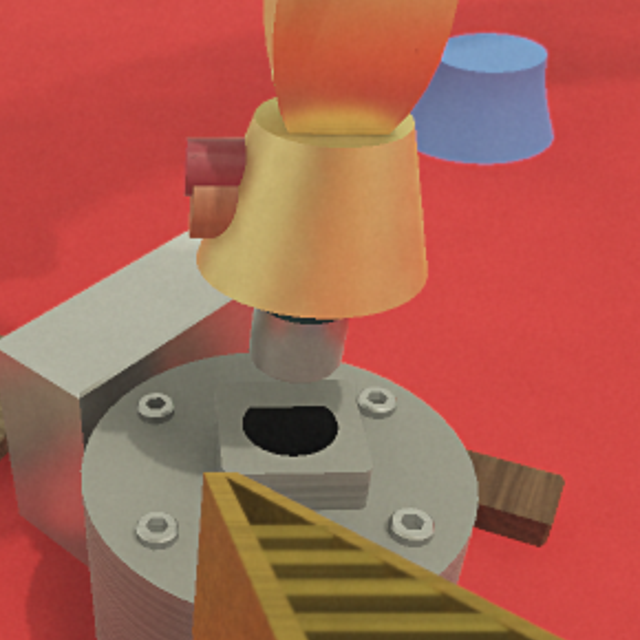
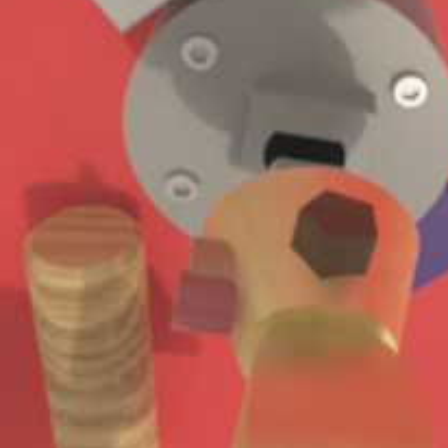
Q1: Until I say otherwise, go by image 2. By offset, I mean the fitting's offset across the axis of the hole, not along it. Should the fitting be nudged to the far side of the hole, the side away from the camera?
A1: Yes

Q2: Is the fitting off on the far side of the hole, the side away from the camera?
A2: No

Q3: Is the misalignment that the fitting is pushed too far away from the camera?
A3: No

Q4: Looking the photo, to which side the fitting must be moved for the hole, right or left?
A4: Left

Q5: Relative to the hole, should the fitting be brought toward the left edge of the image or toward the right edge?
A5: It should be brought toward the left edge.

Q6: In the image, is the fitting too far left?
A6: No

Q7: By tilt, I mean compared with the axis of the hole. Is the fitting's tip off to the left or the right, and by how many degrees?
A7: The left, 3°

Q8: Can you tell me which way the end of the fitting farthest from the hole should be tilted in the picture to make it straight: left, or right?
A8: Left

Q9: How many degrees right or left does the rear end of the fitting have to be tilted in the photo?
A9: 3° left.
